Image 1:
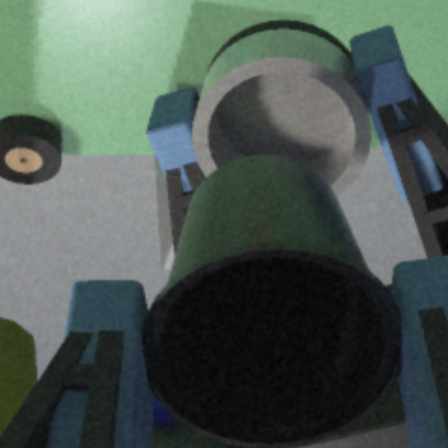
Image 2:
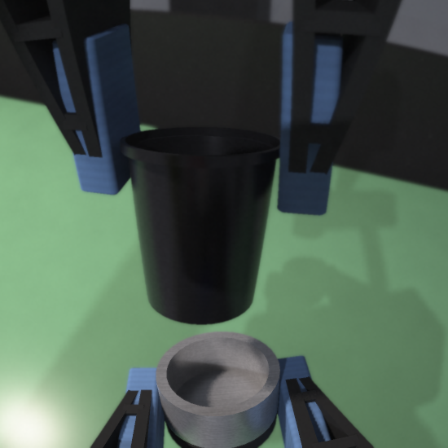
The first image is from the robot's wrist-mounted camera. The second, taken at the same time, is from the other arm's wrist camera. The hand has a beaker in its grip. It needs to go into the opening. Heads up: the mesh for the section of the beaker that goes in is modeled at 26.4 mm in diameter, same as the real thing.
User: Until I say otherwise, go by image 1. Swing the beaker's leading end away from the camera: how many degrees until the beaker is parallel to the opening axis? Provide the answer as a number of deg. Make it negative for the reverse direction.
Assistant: -3
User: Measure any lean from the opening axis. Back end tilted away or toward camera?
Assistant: toward
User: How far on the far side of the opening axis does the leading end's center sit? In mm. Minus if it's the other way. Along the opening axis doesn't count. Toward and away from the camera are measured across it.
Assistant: 2.1
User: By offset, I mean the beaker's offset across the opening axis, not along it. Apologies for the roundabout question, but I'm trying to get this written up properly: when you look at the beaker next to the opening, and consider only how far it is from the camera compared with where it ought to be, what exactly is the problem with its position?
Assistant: It's too far from the camera
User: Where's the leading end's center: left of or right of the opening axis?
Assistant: Left
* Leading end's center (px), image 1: (264, 222)
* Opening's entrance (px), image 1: (281, 139)
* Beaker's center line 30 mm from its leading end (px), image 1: (271, 321)
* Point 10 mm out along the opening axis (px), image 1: (280, 162)
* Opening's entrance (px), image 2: (217, 369)
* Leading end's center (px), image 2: (200, 293)
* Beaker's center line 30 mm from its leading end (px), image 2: (202, 177)
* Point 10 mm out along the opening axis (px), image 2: (215, 344)
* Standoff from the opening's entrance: 28.7 mm
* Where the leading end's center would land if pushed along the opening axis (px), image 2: (208, 372)
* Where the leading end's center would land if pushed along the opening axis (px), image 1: (270, 147)
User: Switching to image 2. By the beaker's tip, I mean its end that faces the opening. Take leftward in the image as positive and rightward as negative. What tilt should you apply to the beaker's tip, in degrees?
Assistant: -5°
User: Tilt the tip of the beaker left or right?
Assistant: Right
